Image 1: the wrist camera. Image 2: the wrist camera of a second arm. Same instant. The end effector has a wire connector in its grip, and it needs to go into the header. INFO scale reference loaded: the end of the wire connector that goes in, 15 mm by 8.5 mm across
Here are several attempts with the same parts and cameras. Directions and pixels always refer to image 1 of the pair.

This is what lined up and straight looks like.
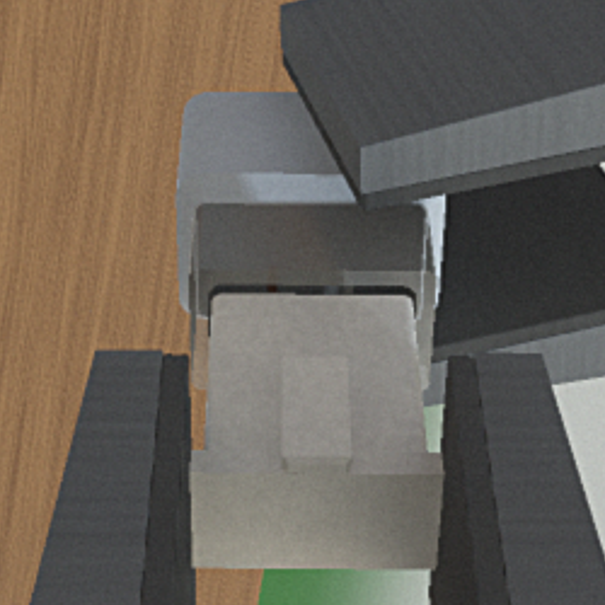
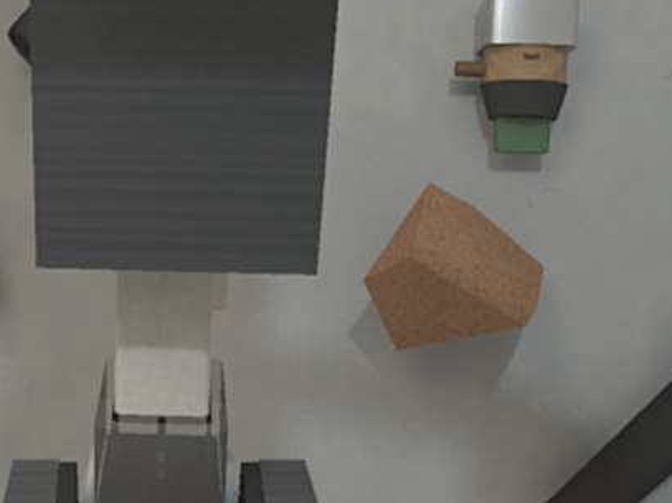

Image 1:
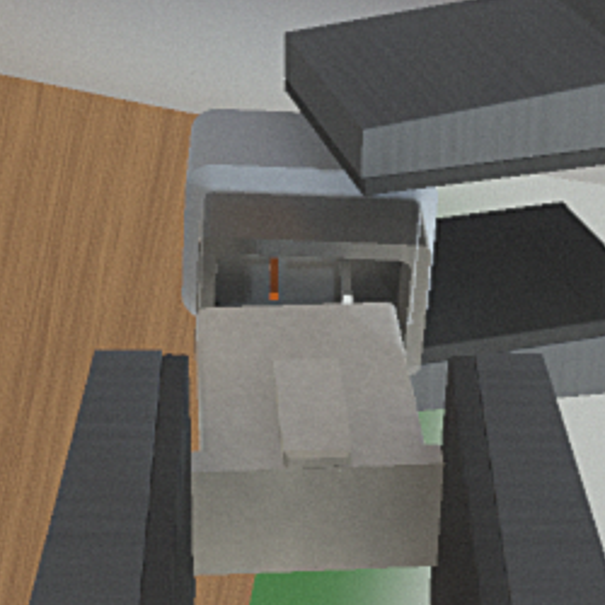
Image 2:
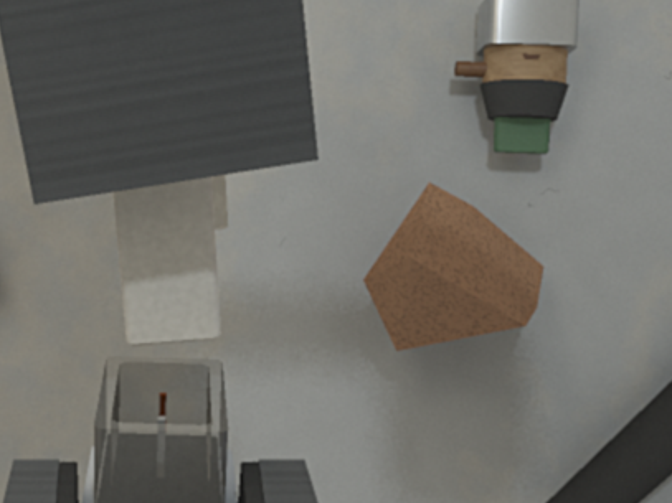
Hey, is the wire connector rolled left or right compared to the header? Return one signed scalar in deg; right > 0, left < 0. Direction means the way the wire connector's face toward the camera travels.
-3
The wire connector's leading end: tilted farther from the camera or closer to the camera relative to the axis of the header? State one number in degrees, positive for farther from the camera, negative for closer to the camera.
-6
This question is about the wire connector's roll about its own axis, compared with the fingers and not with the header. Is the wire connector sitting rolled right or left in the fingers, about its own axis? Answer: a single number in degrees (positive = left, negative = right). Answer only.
0
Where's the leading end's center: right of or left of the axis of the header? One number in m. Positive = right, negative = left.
-0.0014
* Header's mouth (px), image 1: [311, 307]
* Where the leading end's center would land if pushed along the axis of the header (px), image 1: [293, 299]
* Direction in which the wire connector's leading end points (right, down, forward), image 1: [-0.06, -0.48, 0.87]

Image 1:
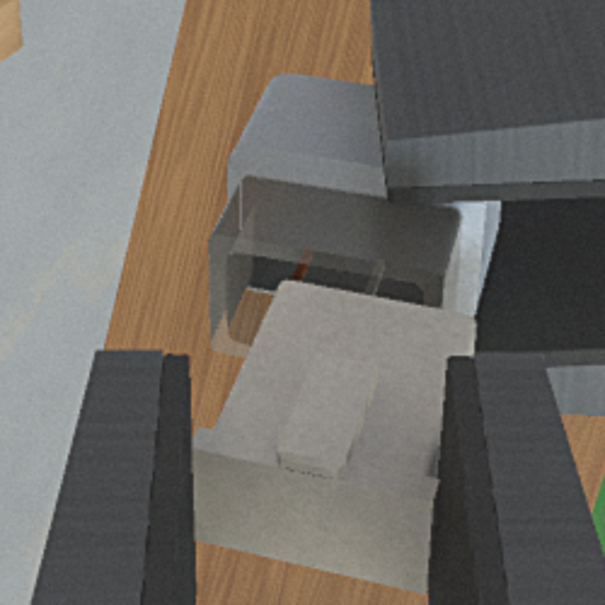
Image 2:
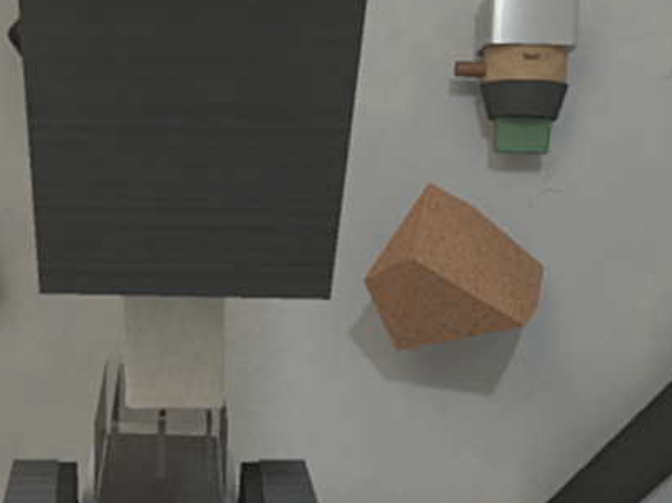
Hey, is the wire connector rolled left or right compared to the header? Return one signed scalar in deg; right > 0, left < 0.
0
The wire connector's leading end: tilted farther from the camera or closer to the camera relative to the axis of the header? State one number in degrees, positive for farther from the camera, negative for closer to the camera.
-2
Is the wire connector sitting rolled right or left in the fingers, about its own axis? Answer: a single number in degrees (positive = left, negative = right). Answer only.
+1
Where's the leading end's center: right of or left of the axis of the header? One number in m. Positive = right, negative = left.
+0.0044
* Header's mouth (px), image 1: [322, 313]
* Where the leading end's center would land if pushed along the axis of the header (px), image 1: [384, 312]
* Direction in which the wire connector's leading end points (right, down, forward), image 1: [0.29, -0.55, 0.78]

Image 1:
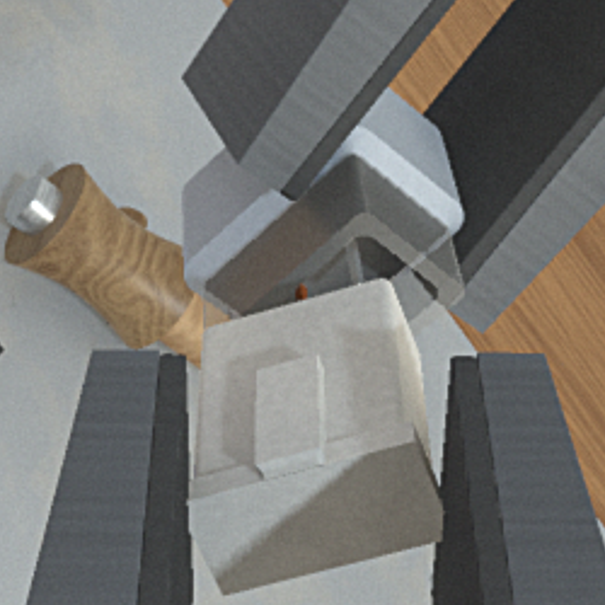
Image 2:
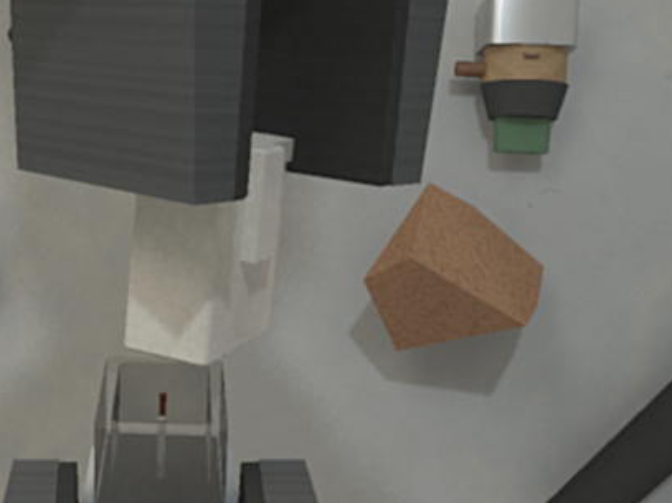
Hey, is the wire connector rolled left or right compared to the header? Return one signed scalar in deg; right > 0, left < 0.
+26
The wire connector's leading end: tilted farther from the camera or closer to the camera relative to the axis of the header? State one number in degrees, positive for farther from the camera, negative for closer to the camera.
+1
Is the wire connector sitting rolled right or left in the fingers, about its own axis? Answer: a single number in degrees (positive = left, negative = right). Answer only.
+20
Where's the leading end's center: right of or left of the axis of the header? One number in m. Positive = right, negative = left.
-0.0020
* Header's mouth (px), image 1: [334, 321]
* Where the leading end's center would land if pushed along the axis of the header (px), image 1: [305, 299]
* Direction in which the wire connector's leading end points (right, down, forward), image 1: [0.01, -0.51, 0.86]
